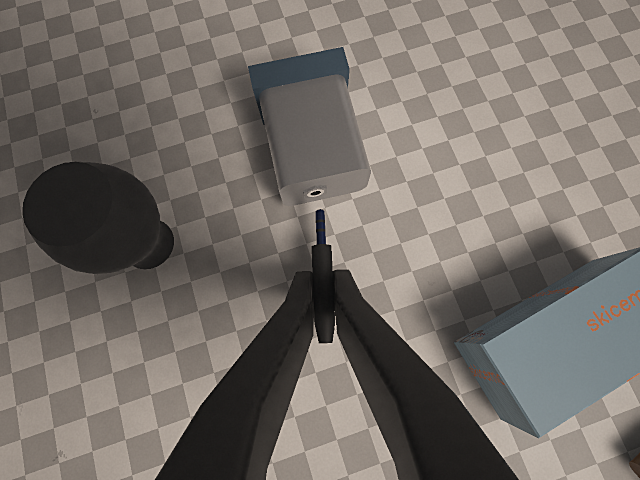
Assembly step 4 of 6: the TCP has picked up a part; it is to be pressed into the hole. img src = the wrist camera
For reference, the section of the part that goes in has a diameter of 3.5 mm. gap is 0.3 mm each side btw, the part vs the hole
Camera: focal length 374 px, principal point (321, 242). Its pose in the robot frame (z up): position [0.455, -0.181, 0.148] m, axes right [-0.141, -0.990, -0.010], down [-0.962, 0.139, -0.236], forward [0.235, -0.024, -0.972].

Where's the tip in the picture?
(319, 210)
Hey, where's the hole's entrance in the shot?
(315, 193)
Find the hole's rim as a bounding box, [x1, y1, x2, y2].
[310, 190, 320, 195]
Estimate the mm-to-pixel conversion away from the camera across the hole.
0.9
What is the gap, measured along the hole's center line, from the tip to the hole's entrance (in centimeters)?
0.72 cm
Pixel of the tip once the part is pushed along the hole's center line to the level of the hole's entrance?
(315, 192)
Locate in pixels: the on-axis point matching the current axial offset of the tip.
(319, 210)
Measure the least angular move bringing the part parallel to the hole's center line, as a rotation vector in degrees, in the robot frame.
[0, 0, 11]
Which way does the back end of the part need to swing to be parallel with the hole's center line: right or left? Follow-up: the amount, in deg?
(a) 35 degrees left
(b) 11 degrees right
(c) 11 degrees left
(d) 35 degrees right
b
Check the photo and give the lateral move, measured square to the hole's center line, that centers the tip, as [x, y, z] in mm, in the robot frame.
[0.0, 0.0, -0.4]
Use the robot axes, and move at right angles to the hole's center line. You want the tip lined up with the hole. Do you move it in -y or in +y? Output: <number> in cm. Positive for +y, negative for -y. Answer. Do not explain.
0.00
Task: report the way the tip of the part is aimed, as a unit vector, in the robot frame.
[1.00, -0.10, 0.01]
